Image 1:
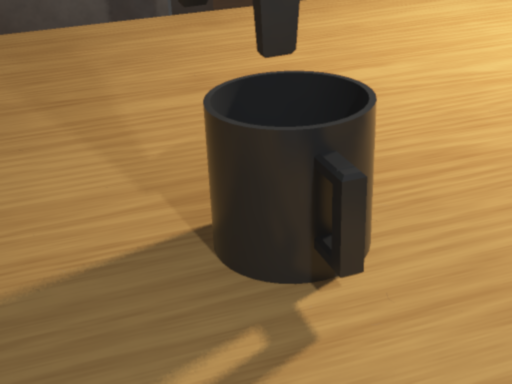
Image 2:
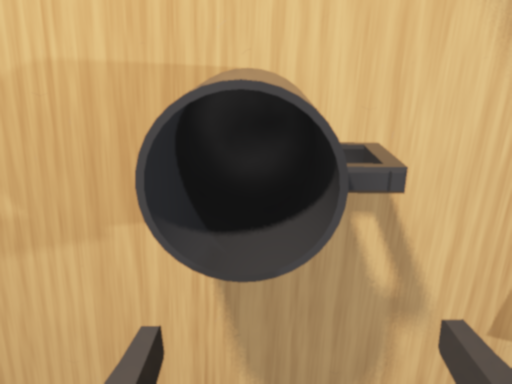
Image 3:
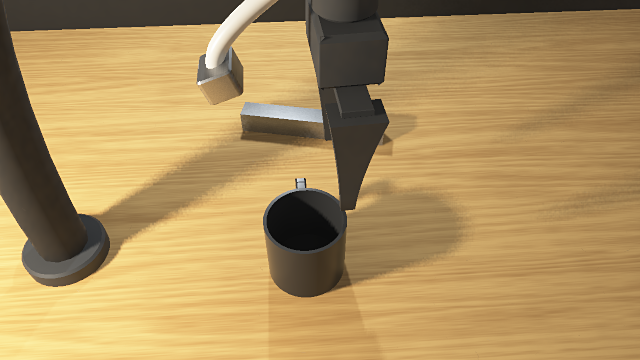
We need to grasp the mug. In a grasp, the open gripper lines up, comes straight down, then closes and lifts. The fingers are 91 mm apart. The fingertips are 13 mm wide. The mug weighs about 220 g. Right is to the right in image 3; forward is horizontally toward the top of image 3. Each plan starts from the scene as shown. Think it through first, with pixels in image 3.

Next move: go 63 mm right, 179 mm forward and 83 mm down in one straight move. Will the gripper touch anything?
Path of the gripper's tip: (338, 171) to (379, 118)
Height above the table: 126 mm to 43 mm
Nothing is in the way.
Answer: No.

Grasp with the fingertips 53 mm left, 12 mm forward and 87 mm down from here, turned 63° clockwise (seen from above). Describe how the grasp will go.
Open fingertips: (254, 236) and (322, 199)
Their height above the table: 39 mm
Way in: clear.
The fingers overlap it by 43 mm from their tips.
Width at the pads: 23 mm
Once gripped, the pads press on it head-on.
Weight: about 220 g
Center of mass: (305, 242), 34 mm horizontally from the middle of where it's gripped
The pads can hold that.
Answer: It's held firmly, and lifts cleanly.

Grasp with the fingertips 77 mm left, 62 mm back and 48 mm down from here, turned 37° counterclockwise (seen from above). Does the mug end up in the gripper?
Open fingertips: (230, 225) and (291, 280)
Their height above the table: 78 mm
Way in: clear.
Between the pads: nothing. They close 8 mm to the side of it.
Answer: No.

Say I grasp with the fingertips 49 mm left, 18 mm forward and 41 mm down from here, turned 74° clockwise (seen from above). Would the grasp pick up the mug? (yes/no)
Open fingertips: (250, 199) and (329, 173)
Their height above the table: 85 mm
Way in: clear.
Between the pads: nothing. They close 3 mm short of it.
Answer: no

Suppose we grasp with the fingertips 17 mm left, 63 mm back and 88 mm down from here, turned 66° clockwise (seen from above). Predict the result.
Open fingertips: (282, 296) and (357, 255)
Their height above the table: 38 mm
Way in: clear.
The fingers overlap it by 44 mm from their tips.
They only catch its edge, so the first finger pushes it aside.
Answer: A finger catches its edge, and pushes it aside.

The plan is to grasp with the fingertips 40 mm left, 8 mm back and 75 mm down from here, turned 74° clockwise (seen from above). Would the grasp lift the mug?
Open fingertips: (260, 238) and (338, 211)
Their height above the table: 51 mm
Way in: clear.
The fingers overlap it by 31 mm from their tips.
Width at the pads: 82 mm
Once gripped, the pads press on it about 20° from head-on.
Weight: about 220 g
Center of mass: (305, 242), 13 mm horizontally from the middle of where it's gripped
The pads can hold that.
Answer: Yes

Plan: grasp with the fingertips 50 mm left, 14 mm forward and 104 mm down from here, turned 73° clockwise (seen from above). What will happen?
Open fingertips: (255, 238) and (328, 212)
Their height above the table: 22 mm
Way in: clear.
The fingers overlap it by 60 mm from their tips.
Width at the pads: 58 mm
Once gripped, the pads press on it head-on.
Weight: about 220 g
Center of mass: (305, 242), 34 mm horizontally from the middle of where it's gripped
The pads can hold that.
Answer: It's held firmly, and lifts cleanly.

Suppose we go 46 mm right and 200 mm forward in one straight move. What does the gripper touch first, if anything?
Path of the gripper's tip: (338, 171) to (370, 57)
Height above the table: 126 mm to 126 mm
Nothing is in the way.
Answer: Nothing
